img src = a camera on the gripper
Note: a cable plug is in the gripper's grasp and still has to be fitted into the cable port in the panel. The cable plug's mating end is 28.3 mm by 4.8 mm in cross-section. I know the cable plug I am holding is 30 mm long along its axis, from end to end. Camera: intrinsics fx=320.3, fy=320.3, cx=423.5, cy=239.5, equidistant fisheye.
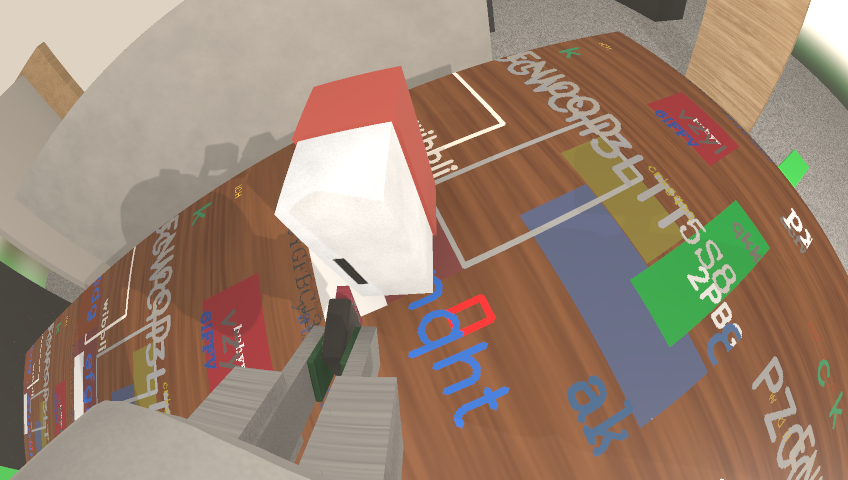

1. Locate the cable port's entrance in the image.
(351, 272)

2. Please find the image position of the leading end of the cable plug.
(350, 304)

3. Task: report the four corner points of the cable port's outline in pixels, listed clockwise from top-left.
(332, 259), (344, 258), (368, 283), (358, 284)

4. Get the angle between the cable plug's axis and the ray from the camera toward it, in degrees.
60

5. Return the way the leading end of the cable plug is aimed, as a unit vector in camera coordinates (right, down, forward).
[-0.03, -0.74, 0.67]

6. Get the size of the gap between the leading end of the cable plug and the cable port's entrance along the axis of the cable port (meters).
0.0168

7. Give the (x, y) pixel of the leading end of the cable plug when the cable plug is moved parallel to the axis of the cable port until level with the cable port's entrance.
(354, 267)

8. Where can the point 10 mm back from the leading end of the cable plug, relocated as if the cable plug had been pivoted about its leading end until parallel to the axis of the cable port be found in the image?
(348, 327)

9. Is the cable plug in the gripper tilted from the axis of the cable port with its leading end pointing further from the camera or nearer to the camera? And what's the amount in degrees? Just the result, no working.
14° further

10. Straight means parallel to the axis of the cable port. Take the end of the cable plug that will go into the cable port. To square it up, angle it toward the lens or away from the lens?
Toward the lens

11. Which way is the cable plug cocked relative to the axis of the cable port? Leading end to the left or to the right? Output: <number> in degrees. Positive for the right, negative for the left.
1

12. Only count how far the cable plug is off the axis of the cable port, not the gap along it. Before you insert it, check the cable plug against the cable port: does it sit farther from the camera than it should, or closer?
Closer

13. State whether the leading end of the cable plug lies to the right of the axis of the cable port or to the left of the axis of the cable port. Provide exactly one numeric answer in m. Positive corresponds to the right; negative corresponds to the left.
0.0010

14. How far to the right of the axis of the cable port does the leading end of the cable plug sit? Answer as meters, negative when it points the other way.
0.0010

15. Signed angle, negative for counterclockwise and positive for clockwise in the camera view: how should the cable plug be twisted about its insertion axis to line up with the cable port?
-10°

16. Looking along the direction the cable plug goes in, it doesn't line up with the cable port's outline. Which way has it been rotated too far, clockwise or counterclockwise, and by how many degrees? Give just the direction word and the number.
clockwise 10

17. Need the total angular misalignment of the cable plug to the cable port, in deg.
14
